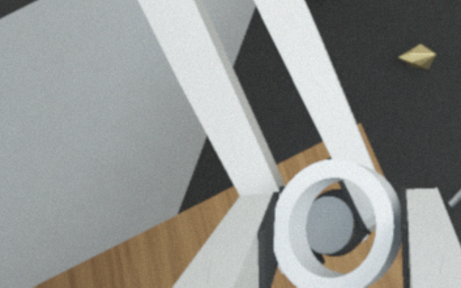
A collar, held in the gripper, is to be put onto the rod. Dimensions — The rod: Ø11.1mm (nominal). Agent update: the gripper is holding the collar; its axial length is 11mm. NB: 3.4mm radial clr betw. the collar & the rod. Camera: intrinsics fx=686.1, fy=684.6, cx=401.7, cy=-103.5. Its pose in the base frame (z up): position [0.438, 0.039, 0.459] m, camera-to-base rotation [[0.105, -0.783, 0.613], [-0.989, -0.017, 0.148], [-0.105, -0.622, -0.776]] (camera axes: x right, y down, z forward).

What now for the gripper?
Swing the collar's back end 10 degrees to the right, pivoting on its leading end. Move the collar 4.3 mm to the left. Then push it straight on.
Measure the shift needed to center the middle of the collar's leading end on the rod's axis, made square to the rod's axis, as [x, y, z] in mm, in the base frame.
[-0.4, 4.2, 0.5]
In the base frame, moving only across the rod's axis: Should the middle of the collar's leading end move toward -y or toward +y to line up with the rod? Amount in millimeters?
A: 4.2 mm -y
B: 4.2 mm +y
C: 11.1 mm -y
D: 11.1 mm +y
B
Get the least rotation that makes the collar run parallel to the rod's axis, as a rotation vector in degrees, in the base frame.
[10, 0, 3]
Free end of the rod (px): [327, 224]
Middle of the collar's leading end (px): [346, 225]
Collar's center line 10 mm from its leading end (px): [334, 226]
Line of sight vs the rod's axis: 5 degrees
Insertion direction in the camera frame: [-0.01, 0.41, 0.91]
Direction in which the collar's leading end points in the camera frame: [0.18, 0.41, 0.89]
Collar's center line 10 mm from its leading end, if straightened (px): [343, 226]
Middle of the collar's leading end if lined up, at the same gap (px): [326, 225]
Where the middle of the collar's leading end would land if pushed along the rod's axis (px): [347, 225]
